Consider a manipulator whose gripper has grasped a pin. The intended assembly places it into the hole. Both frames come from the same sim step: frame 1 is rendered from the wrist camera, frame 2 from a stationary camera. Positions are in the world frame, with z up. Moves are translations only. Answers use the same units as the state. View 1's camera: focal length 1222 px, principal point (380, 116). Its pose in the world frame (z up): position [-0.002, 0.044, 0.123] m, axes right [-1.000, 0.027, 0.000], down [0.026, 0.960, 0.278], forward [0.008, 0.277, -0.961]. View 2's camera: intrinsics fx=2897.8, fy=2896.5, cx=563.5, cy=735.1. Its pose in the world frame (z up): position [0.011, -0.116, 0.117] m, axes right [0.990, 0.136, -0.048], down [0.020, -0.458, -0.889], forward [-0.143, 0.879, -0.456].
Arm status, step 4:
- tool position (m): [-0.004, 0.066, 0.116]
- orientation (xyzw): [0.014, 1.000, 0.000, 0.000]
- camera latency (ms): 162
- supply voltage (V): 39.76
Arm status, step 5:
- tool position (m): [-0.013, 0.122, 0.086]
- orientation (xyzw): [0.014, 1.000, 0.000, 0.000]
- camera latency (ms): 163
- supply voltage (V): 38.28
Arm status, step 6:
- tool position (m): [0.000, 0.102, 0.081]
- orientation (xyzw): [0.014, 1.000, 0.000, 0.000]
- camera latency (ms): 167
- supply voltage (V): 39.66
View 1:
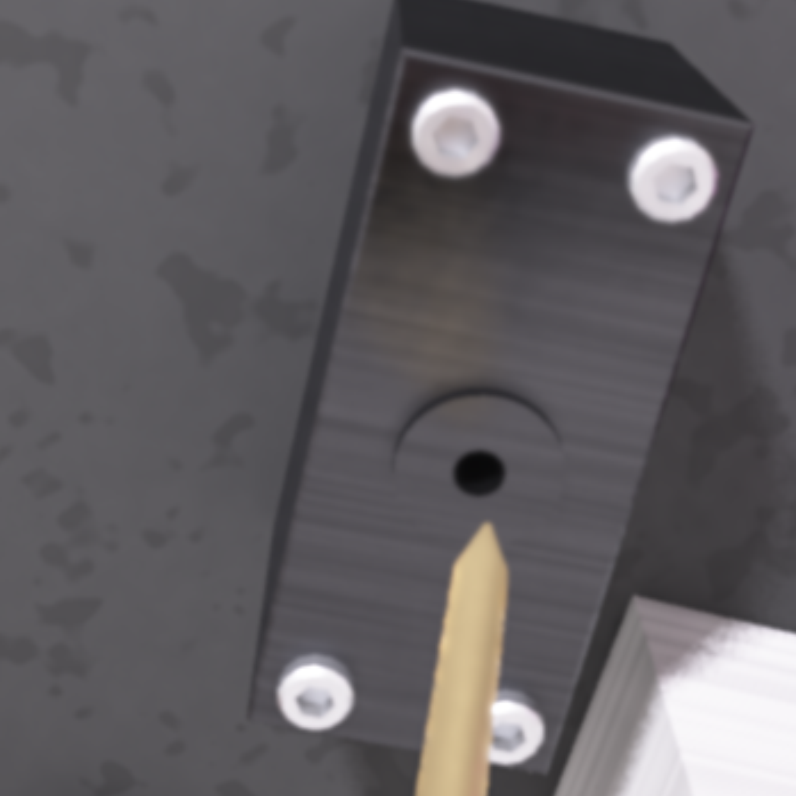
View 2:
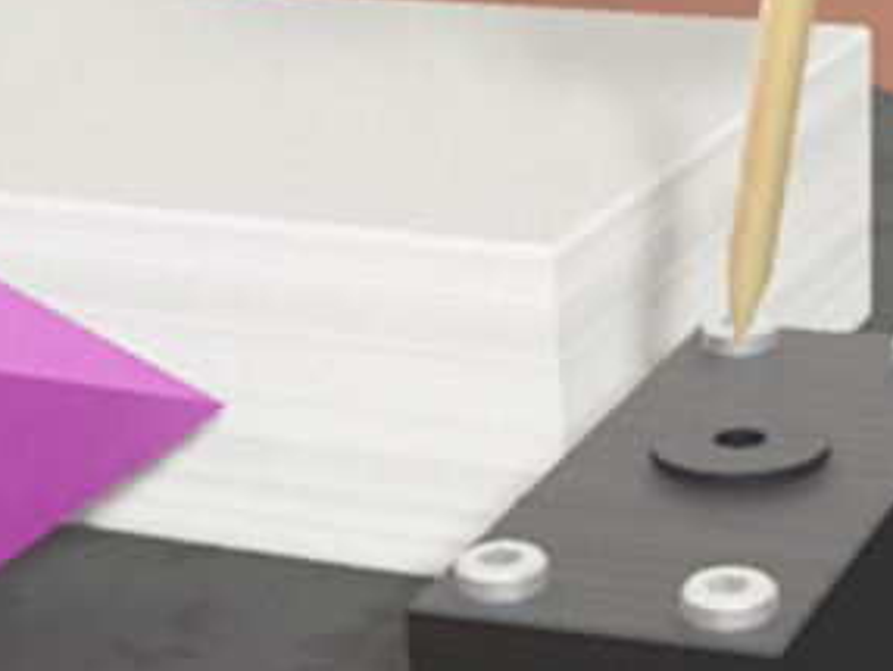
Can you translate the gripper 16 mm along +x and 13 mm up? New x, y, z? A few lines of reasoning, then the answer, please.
Now at [0.000, 0.102, 0.081]
Move by [0.016, 0.000, 0.013]
x: 0.000 + 0.016 = 0.016
y: 0.102 + 0.000 = 0.102
z: 0.081 + 0.013 = 0.094
Answer: [0.016, 0.102, 0.094]
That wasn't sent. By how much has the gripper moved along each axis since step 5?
[0.013, -0.020, -0.005]
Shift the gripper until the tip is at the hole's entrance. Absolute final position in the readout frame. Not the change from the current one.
[0.000, 0.103, 0.073]
